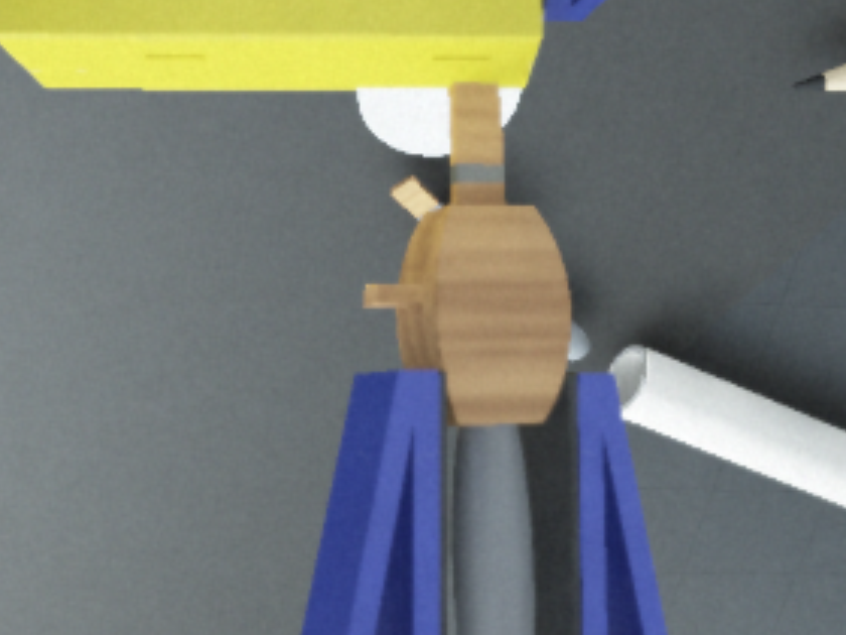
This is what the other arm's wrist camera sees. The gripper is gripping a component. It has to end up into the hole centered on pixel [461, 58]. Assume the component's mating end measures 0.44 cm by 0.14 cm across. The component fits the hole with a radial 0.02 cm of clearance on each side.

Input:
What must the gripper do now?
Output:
Swing the component's rear end 2.1° left, pivoting on its tip. Twist it 23.0° counterclockwise, as seen from its rear end. Shift the component 1.0 mm left and 9.7 mm toward the camera. Then slide it straight in.
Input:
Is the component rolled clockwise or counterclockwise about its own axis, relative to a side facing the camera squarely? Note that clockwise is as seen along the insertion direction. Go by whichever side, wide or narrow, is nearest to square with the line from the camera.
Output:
clockwise
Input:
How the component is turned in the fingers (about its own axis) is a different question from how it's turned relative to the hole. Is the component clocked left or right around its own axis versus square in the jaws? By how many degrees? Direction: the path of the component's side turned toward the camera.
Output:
Can't tell exactly from this view: probably between 14.0° left and 14.0° right. I'd look again from closer, or from another side.
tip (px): (473, 83)
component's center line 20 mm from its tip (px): (483, 319)
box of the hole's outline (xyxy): [431, 55, 492, 60]
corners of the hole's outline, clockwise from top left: (431, 55), (492, 55), (491, 60), (431, 60)
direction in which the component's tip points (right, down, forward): [-0.04, -0.97, 0.23]
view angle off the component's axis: 79.1°
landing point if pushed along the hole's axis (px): (473, 81)
